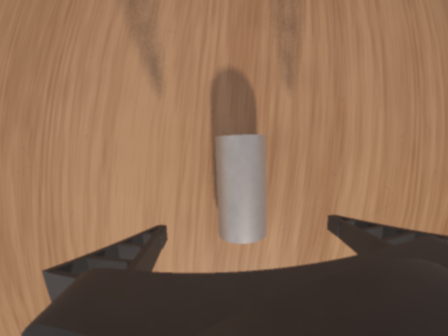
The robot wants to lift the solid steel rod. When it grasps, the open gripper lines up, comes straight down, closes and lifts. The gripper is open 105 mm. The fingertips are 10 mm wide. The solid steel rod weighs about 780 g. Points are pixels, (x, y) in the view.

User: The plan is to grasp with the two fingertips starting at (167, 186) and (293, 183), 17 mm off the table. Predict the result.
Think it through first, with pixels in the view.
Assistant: Way in: clear.
The fingers overlap it by 23 mm from their tips.
Width at the pads: 39 mm
Once gripped, the pads press on it head-on.
Weight: about 780 g
Center of mass: (241, 186), 0 mm horizontally from the middle of where it's gripped
The pads can hold that.
Answer: It's held firmly, and lifts cleanly.
